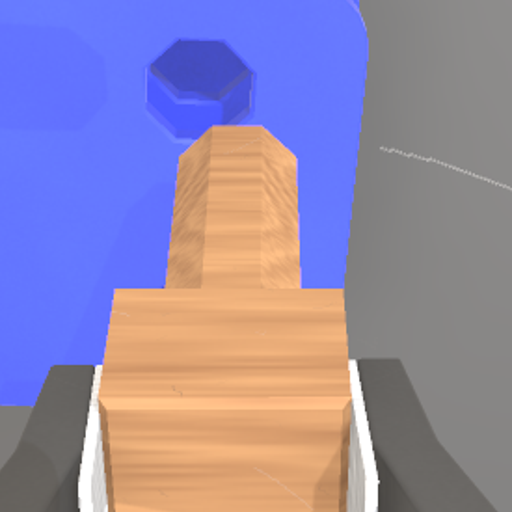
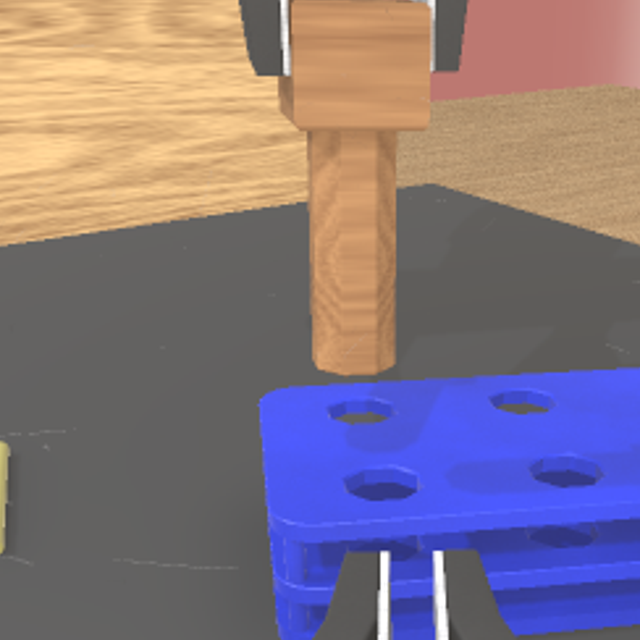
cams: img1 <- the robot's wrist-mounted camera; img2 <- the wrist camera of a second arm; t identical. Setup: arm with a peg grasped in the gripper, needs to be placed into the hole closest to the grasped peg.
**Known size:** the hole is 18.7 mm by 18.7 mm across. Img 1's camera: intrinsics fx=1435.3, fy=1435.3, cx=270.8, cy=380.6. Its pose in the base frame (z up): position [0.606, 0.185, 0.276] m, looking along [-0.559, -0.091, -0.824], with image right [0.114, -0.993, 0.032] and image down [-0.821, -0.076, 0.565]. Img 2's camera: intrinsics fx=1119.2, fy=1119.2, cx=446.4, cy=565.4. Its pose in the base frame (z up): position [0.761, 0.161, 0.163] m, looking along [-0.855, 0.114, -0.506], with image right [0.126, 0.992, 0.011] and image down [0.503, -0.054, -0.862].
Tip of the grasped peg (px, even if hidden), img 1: (238, 177)
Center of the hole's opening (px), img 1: (199, 92)
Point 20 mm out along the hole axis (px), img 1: (197, 140)
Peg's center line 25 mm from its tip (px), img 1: (235, 259)
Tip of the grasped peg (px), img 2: (353, 363)
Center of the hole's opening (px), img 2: (383, 482)
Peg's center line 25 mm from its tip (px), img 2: (352, 257)
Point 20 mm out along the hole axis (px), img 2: (381, 408)
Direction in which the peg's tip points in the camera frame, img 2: [-0.03, 0.88, 0.47]
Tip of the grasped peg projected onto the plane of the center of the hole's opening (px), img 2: (357, 483)
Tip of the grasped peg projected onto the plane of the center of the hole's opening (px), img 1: (235, 96)

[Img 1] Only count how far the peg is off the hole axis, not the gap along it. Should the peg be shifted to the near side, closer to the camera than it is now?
Yes

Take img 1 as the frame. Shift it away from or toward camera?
Toward

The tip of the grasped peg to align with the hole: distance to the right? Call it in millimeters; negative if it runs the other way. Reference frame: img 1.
-7

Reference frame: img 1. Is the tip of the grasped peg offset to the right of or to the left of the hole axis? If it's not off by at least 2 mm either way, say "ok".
Right

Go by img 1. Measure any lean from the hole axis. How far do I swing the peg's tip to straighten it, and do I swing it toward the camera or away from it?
2°, away from the camera

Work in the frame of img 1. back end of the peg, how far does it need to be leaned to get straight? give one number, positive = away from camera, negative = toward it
-2°
